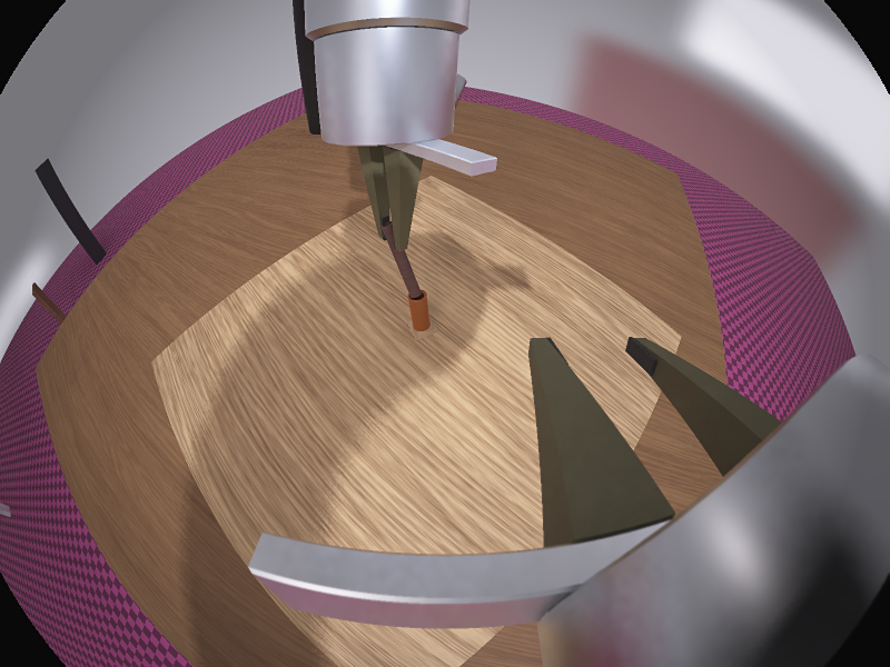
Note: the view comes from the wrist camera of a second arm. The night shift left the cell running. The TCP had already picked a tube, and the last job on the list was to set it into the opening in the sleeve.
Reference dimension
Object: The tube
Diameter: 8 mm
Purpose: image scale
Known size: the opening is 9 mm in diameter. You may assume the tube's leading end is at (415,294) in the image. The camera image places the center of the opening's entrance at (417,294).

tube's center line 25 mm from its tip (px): (403,263)
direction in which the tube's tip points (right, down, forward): [0.27, 0.72, 0.64]
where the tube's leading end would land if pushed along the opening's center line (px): (416,295)
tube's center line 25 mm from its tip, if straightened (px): (411,263)

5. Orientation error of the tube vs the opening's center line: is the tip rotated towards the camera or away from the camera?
towards

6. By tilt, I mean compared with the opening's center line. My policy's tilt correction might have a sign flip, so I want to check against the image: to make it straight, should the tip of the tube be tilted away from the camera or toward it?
The tip should be tilted away from the camera.

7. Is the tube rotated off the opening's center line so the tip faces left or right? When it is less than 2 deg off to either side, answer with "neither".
right

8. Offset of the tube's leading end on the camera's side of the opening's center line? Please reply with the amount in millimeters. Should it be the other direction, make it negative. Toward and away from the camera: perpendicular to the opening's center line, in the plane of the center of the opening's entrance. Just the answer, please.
+1

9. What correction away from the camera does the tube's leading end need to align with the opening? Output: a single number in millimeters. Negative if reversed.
+1

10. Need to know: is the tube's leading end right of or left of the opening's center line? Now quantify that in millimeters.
1 mm left
